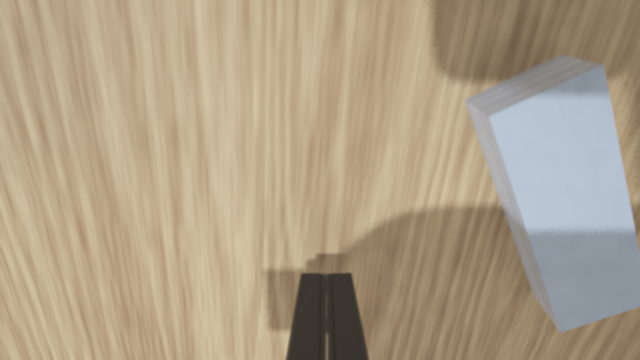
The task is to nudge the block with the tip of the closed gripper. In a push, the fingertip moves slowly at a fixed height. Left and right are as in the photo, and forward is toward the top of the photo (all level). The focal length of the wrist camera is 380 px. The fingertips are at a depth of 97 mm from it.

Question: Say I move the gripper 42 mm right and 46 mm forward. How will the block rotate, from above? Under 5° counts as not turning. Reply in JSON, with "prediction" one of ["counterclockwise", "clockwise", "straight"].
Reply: {"prediction": "clockwise"}

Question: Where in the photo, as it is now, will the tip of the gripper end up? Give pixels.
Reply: (536, 113)

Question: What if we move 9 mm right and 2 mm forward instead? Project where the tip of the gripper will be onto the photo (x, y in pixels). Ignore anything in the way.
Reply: (363, 283)
